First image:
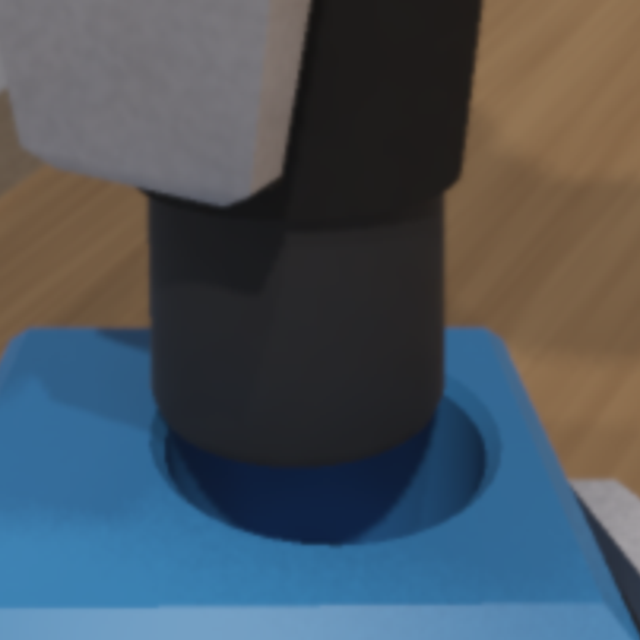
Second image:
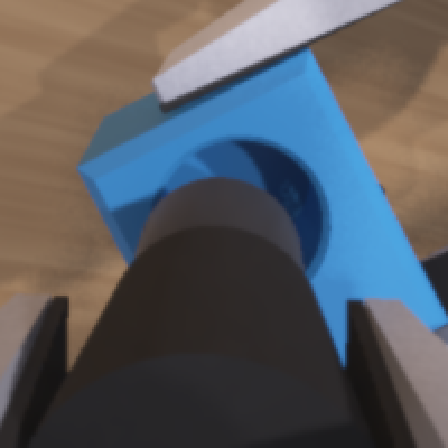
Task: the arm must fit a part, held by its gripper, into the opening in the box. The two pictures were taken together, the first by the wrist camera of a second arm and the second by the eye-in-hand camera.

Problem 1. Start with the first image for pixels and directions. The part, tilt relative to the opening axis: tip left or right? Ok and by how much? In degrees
right, 1°
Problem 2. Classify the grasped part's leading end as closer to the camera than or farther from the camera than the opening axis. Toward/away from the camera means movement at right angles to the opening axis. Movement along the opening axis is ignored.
farther
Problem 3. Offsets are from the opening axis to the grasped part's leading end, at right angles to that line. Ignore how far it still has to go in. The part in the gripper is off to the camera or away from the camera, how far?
Away from the camera, 3 mm.
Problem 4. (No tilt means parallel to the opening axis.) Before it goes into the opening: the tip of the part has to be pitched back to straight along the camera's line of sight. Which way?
Away from the lens
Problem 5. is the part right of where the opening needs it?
no
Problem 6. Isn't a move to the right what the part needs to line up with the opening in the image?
Yes
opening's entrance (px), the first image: (324, 427)
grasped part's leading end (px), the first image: (298, 388)
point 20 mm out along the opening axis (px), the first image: (329, 105)
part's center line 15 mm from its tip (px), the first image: (295, 157)
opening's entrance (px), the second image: (240, 225)
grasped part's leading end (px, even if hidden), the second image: (219, 252)
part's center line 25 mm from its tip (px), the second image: (209, 409)
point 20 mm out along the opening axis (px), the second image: (244, 324)
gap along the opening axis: 1 mm
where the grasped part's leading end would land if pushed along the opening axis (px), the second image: (219, 249)
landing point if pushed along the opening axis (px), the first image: (298, 396)
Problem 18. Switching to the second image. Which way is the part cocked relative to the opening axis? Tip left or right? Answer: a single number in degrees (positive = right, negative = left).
1
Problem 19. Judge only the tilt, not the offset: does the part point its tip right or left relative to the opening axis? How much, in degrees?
right, 1°
